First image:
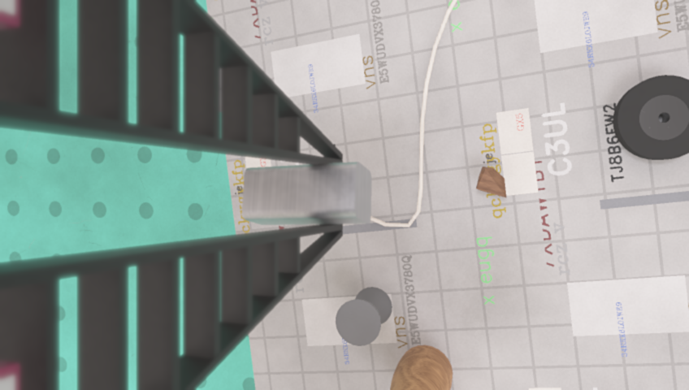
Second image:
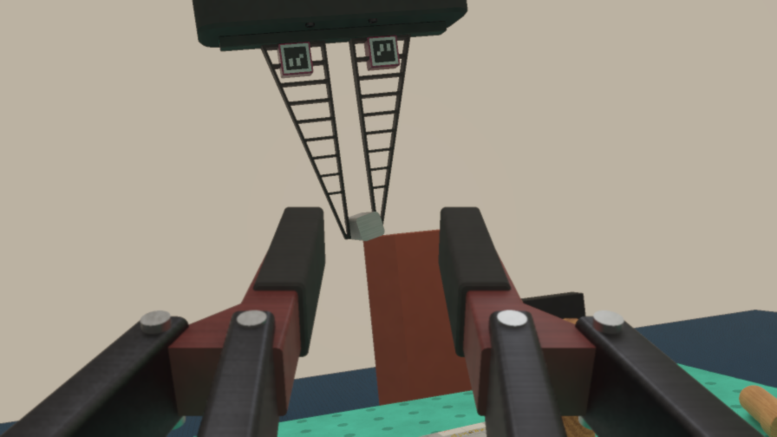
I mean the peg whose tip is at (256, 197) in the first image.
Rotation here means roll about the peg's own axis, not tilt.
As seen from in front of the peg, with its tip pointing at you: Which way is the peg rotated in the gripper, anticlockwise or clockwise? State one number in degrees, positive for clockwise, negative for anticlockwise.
-11
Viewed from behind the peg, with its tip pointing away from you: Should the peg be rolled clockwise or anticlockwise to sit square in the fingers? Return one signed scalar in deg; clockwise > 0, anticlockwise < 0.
-11
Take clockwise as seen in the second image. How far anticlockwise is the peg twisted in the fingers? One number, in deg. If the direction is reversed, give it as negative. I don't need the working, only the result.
+11
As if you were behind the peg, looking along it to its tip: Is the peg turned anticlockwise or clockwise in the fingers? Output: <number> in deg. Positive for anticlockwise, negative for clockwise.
-11
